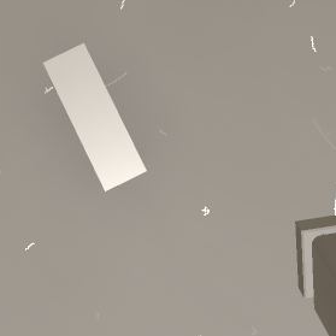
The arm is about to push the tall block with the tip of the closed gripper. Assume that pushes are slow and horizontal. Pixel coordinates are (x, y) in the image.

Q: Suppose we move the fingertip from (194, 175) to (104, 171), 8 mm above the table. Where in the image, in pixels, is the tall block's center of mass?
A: (95, 119)

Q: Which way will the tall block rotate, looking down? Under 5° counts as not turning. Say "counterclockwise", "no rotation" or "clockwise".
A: clockwise
